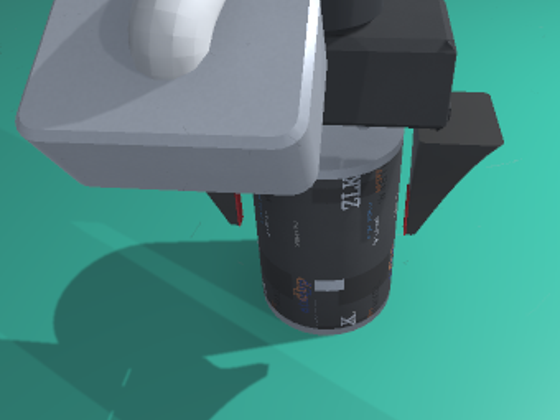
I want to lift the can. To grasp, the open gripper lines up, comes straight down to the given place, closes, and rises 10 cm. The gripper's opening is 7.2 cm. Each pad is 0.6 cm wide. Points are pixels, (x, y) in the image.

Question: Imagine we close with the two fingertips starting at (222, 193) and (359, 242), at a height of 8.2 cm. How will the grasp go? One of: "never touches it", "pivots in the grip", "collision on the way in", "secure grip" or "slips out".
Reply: slips out
